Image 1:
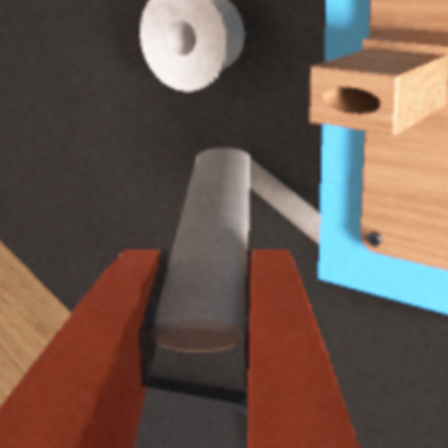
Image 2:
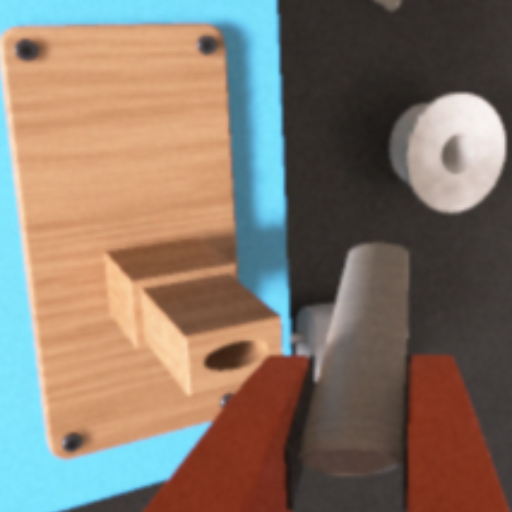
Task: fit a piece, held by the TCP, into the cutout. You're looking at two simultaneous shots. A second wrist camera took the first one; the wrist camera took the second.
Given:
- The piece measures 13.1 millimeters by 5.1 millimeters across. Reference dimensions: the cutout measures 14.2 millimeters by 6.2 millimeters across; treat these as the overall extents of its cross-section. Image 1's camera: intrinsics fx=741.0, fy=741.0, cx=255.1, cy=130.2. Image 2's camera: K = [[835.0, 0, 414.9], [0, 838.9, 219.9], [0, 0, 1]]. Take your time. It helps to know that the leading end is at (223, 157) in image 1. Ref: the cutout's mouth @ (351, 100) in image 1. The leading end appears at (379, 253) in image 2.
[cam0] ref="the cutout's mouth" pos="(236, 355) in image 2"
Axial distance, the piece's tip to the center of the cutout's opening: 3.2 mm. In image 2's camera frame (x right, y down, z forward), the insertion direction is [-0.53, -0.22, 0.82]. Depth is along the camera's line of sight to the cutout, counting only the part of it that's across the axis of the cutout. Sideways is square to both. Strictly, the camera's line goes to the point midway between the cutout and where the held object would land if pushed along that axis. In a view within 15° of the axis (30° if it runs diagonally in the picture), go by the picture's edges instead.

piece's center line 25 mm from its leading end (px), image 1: (218, 191)
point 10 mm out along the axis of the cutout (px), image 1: (331, 109)
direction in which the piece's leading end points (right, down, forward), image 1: [0.00, -0.26, 0.97]
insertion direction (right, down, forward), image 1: [0.53, -0.22, 0.82]
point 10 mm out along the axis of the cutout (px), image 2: (254, 373)
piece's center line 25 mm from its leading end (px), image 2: (373, 292)
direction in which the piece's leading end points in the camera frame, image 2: [0.00, -0.26, 0.97]
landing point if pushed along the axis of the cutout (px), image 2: (372, 249)
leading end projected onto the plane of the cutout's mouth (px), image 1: (230, 153)
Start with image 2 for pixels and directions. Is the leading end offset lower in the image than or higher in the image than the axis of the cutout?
higher
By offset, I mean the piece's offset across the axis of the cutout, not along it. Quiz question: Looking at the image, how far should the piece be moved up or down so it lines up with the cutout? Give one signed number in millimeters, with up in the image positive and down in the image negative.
-35.1 mm
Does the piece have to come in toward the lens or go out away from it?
in
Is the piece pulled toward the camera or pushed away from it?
pushed
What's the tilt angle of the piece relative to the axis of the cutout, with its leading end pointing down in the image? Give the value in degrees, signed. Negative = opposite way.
-21
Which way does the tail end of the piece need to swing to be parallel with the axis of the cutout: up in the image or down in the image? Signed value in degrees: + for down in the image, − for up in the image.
-21
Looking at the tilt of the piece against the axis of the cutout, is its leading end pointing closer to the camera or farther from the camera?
farther
